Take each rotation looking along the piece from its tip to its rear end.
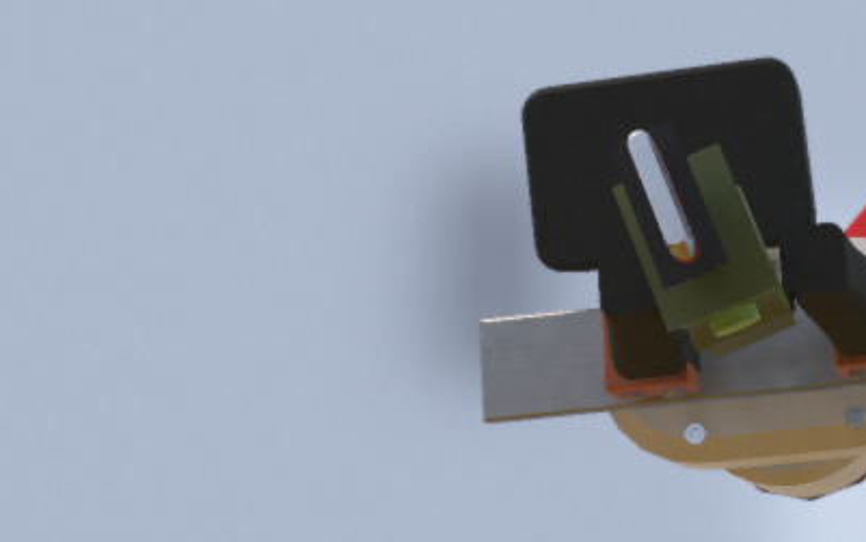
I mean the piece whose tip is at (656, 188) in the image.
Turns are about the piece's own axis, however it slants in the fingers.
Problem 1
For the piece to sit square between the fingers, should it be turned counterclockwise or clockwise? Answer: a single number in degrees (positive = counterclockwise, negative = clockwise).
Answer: -17

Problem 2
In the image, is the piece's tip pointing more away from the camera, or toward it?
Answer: toward

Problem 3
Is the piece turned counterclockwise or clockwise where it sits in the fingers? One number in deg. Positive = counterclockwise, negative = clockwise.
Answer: 17
